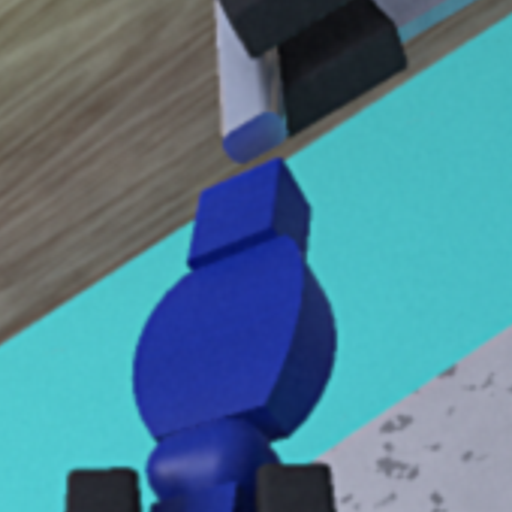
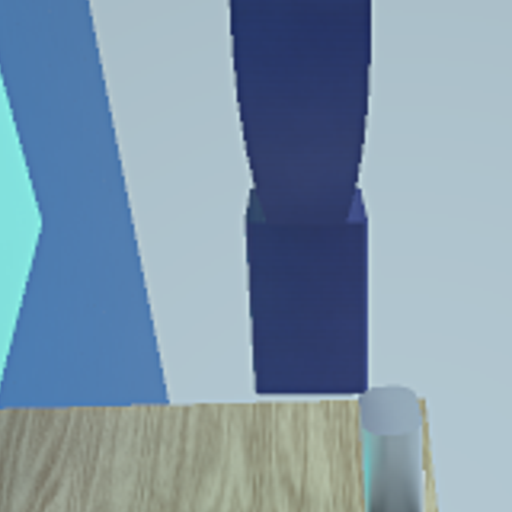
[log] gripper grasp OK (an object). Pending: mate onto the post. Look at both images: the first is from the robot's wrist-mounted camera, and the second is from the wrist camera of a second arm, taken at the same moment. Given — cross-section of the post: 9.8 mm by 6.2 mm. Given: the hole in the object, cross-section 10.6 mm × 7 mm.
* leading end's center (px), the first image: (256, 200)
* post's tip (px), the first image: (254, 138)
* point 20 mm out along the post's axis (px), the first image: (261, 219)
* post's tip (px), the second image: (390, 409)
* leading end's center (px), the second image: (310, 369)
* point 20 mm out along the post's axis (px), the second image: (383, 222)
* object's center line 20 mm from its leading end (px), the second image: (305, 169)
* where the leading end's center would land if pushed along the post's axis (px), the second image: (313, 394)
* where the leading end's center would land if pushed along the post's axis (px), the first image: (255, 188)

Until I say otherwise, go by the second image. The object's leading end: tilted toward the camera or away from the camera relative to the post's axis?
toward

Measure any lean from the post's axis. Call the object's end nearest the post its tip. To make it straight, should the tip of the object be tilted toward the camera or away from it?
The tip should be tilted 8° away from the camera.

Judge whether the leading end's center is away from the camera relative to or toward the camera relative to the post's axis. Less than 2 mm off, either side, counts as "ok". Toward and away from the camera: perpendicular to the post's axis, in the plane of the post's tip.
away

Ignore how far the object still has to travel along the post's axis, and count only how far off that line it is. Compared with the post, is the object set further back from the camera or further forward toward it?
Further back

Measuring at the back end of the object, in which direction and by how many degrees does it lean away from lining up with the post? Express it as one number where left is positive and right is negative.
-3°

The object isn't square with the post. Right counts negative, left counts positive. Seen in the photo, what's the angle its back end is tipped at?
-3°

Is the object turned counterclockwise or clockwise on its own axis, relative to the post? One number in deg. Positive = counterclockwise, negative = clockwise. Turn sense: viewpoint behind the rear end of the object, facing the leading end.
-2

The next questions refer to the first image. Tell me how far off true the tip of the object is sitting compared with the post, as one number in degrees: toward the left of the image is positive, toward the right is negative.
-8°

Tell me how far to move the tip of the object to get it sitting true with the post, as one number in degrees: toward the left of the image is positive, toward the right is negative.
8°
